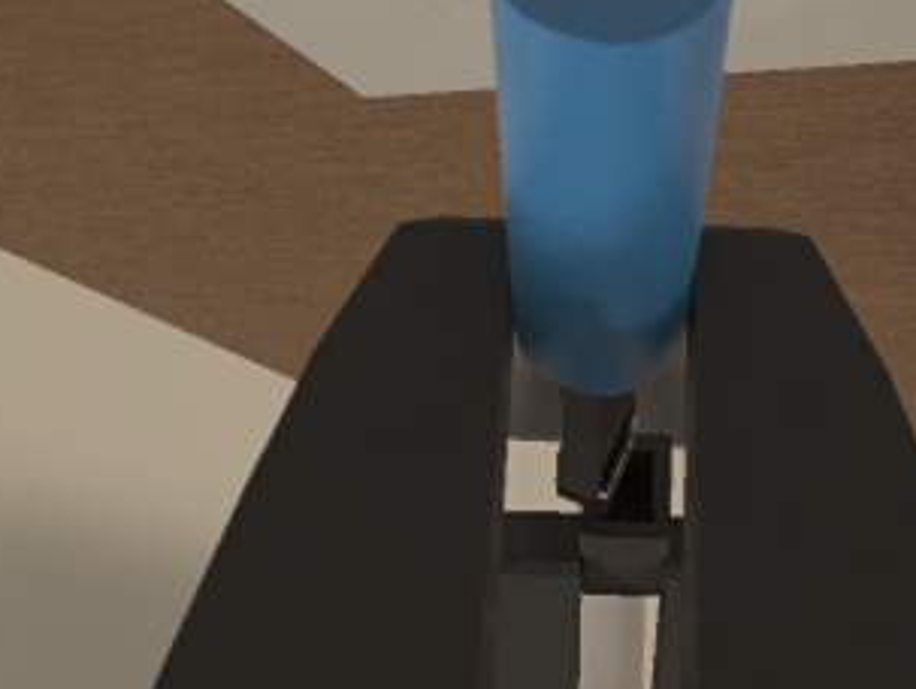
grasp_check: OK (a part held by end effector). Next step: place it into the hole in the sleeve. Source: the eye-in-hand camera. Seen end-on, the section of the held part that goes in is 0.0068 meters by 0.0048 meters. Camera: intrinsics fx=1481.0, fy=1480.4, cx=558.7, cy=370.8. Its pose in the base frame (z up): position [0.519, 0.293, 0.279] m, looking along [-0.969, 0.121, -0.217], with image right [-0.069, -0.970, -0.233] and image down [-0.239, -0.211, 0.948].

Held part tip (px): (595, 475)
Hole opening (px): (627, 484)
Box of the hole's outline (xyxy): [599, 448, 654, 521]
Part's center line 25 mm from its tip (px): (599, 353)
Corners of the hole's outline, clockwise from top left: (601, 448), (654, 450), (653, 521), (599, 519)
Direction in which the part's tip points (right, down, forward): [0.01, 0.44, 0.90]
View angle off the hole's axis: 18°
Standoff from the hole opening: 2.4 mm
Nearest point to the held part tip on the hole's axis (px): (628, 476)
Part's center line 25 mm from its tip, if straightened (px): (597, 374)
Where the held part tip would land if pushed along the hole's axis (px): (595, 483)
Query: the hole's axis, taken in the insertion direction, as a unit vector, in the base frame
[-0.99, 0.02, 0.15]
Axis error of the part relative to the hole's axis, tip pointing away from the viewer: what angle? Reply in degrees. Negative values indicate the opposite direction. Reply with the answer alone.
-4
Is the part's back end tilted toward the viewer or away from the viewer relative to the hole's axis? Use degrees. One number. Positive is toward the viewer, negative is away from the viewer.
-4
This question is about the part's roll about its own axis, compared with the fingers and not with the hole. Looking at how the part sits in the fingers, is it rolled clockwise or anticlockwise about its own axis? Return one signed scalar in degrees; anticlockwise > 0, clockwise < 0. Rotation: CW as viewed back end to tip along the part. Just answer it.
-21
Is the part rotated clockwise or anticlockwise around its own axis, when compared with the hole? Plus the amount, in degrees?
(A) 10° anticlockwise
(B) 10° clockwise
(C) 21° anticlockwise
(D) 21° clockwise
D
